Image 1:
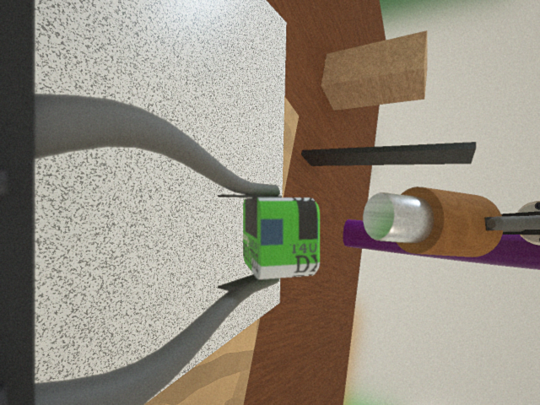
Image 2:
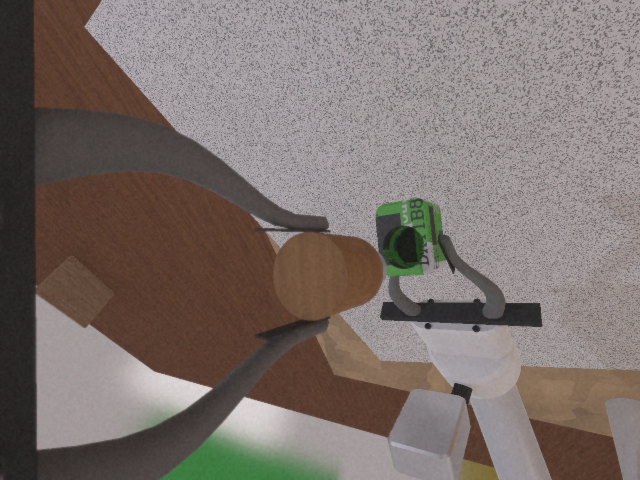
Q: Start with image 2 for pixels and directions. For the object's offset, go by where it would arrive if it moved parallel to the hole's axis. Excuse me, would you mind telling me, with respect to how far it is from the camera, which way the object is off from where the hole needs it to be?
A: Too far from the camera

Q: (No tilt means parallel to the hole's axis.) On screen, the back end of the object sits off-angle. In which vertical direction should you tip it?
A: Down

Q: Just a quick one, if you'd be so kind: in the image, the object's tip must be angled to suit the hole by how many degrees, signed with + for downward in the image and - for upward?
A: -2°

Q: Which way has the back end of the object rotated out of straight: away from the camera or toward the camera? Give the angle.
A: Toward the camera, 6°

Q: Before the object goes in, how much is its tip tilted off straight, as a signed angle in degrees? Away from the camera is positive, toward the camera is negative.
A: +6°

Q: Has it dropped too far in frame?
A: Yes

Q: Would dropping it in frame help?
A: No
